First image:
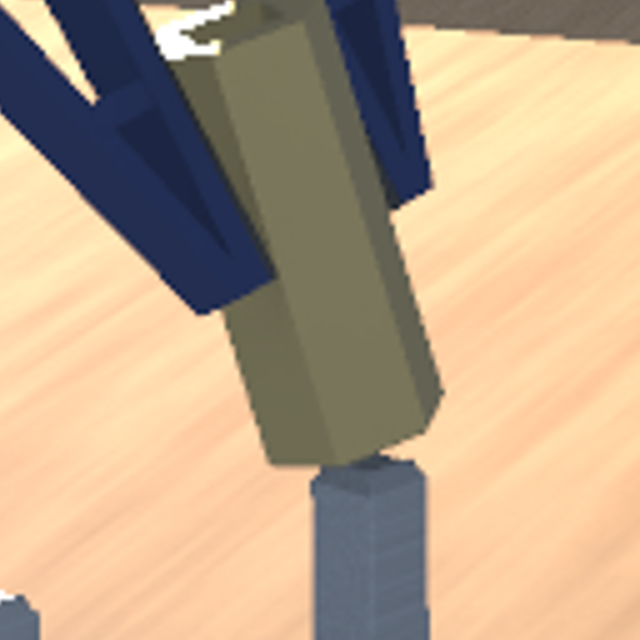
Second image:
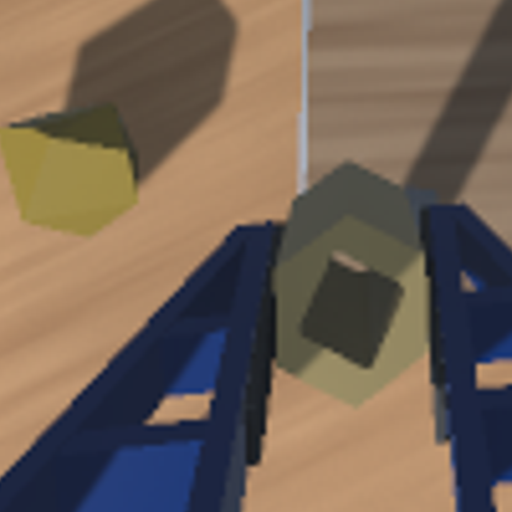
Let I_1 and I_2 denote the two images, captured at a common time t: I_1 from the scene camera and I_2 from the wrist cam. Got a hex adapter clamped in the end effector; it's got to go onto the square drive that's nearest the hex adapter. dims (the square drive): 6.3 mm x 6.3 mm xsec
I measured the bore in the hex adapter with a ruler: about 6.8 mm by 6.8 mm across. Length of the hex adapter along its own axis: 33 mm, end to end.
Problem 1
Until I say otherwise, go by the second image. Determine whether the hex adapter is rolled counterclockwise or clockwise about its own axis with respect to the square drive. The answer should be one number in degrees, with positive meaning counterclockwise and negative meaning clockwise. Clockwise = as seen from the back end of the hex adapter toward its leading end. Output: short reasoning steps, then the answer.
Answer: Across its leading end, its midline runs from (296, 201) to (405, 256)
Matched to the square drive, that would run from (289, 232) to (411, 224)
So it's rolled about 28° clockwise
=> -28
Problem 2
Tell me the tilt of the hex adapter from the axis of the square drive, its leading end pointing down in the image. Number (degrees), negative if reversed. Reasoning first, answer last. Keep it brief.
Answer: Leading end at (350, 228)
30 mm back along its center line: (352, 301)
If it were straight, that would be at (277, 234)
The difference has a component of 67.6 px down in the image
At about 13.36 px/mm, that's 67.6 / 13.36 = 5.1 mm
Its back end leans asin(5.1 / 30) = 10° that way, so its leading end points up in the image
=> -10
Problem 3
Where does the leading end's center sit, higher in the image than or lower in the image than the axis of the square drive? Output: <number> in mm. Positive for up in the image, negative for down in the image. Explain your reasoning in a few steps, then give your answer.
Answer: Leading end at (350, 228), square drive at (355, 216)
Gap along the axis ≈ 1.9 mm
Pushed straight on, it lands at (354, 228)
Its miss has a component of 12.6 px down in the image
Scale that way ≈ 9.98 px/mm
Offset = 12.6 / 9.98 = 1.3 mm
=> -1.3
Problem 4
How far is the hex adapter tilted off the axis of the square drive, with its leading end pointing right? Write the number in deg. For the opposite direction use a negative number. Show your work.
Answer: Leading end at (350, 228)
30 mm back along its center line: (352, 301)
If it were straight, that would be at (277, 234)
The difference has a component of 74.6 px right
At about 11.57 px/mm, that's 74.6 / 11.57 = 6.4 mm
Its back end leans asin(6.4 / 30) = 12° that way, so its leading end points left
=> -12
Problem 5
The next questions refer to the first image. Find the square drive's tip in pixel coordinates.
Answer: (369, 461)
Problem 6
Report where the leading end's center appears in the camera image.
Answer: (358, 432)
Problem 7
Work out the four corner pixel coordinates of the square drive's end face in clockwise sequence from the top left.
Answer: (319, 462), (367, 445), (419, 459), (370, 476)
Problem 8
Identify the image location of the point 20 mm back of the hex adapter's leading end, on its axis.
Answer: (281, 183)
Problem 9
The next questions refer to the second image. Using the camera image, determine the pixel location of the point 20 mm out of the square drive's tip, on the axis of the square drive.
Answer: (313, 217)
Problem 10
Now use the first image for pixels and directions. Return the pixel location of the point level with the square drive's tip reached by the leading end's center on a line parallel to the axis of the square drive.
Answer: (358, 457)
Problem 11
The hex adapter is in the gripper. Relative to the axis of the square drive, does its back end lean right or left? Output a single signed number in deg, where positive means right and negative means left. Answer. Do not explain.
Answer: -16
